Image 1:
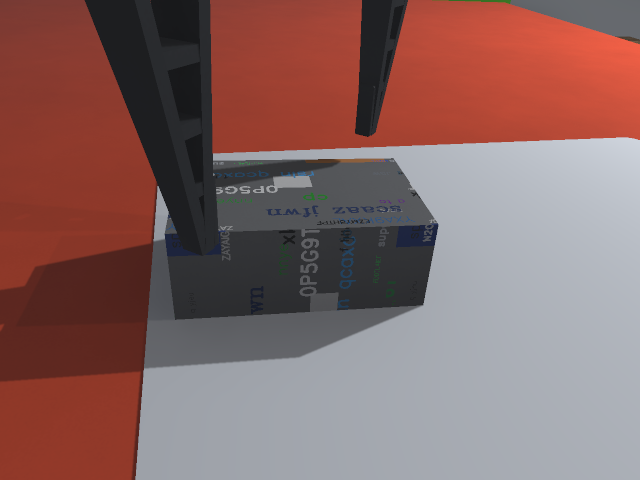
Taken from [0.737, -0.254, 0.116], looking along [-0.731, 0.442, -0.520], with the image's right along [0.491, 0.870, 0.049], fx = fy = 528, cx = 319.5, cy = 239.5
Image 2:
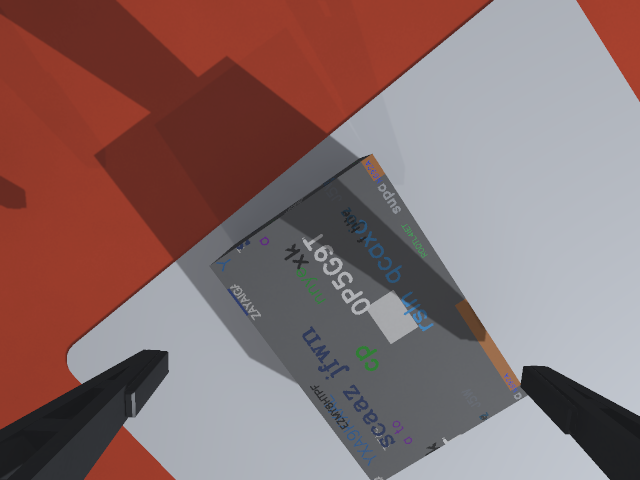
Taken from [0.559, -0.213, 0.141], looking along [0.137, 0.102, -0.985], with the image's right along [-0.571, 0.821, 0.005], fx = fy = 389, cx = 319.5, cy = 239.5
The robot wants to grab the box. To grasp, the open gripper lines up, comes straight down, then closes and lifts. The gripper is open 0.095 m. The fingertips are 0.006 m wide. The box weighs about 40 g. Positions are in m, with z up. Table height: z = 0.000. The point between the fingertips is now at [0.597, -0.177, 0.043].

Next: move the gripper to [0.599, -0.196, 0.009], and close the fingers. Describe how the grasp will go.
A finger hits the box on the way in.

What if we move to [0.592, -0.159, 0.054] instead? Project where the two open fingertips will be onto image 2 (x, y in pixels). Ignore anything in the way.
[228, 403] and [613, 419]

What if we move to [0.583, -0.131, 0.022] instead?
[337, 371] and [623, 383]
